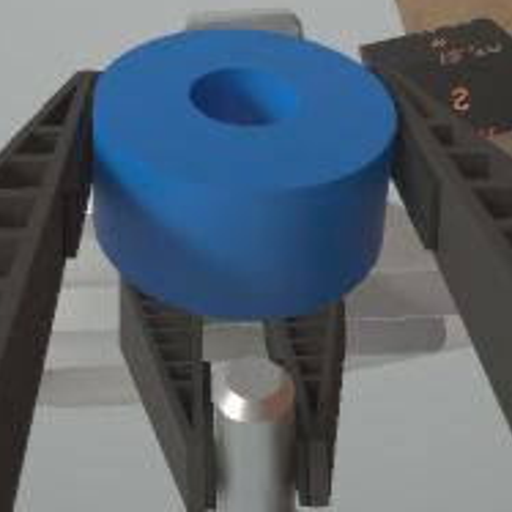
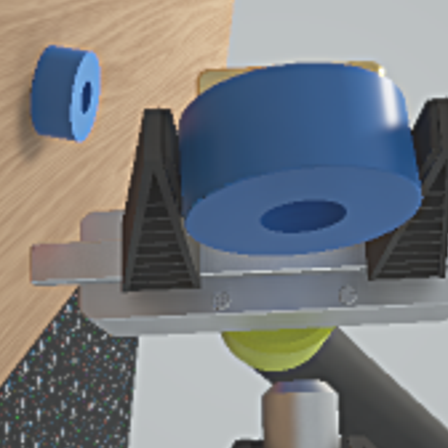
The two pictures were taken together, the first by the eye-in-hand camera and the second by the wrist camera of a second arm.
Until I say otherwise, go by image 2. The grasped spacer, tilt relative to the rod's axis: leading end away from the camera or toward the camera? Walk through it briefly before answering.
Leading end at (303, 217)
10 mm back along its center line: (296, 164)
If it were straight, that would be at (301, 162)
The difference has a component of 1.7 px away from the camera
At about 1.96 px/mm, that's 1.7 / 1.96 = 0.9 mm
Its tail end leans asin(0.9 / 10) = 5° that way, so its leading end points toward the camera
=> toward

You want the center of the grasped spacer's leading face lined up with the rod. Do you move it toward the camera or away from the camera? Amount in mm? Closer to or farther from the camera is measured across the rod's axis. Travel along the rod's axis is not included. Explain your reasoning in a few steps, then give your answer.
Image 2: leading end at (303, 217), rod at (298, 382)
Image 1: leading end at (237, 209), rod at (253, 377)
Let g be the gap along the axis, d the offset away from image 2's camera, and s the offset to the right in image 2
s ≈ 1.8 mm
In image 2 it looks 28.0 mm out along the axis: 1.0 g - 0.08 d = 28.0
In image 1 it looks 20.2 mm out along the axis: 0.75 g - 0.66 d = 20.2
Solving: g = 28.1 mm, d = 1.3 mm
=> toward, 1.3 mm

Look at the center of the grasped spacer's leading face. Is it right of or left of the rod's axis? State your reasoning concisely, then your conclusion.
Leading end at (303, 217), rod at (298, 382)
Gap along the axis ≈ 28.2 mm
Pushed straight on, it lands at (309, 383)
Its miss has a component of 11.2 px right
Scale that way ≈ 6.2 px/mm
Offset = 11.2 / 6.2 = 1.8 mm
=> right

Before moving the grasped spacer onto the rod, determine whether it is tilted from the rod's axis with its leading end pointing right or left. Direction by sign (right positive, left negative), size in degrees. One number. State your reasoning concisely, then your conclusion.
Leading end at (303, 217)
10 mm back along its center line: (296, 164)
If it were straight, that would be at (301, 162)
The difference has a component of 4.2 px left
At about 5.73 px/mm, that's 4.2 / 5.73 = 0.7 mm
Its tail end leans asin(0.7 / 10) = 4° that way, so its leading end points right
=> +4
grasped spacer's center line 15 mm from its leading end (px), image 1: (242, 114)
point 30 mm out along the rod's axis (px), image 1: (249, 191)
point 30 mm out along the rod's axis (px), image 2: (292, 205)
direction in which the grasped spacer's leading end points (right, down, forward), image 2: [0.10, 0.94, -0.33]
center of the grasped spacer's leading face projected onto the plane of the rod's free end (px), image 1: (241, 385)

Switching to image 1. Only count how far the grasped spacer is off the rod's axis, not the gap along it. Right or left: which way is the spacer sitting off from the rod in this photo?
left

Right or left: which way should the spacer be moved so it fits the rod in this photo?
right
